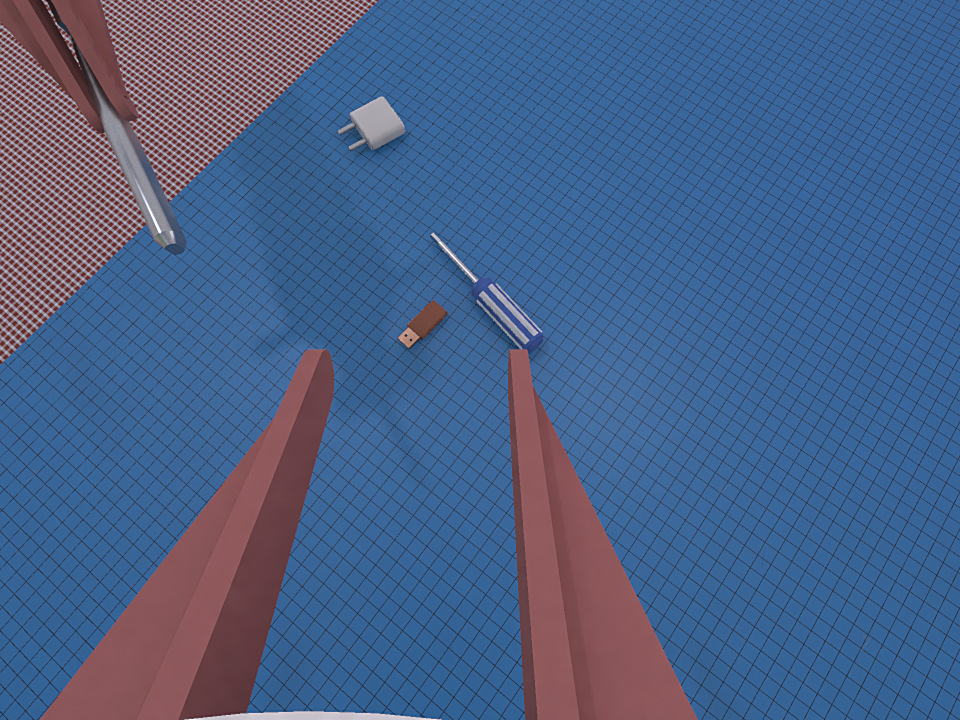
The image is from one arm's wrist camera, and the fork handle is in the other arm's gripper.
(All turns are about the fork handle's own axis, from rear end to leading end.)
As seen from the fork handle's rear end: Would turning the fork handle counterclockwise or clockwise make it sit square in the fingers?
Counterclockwise
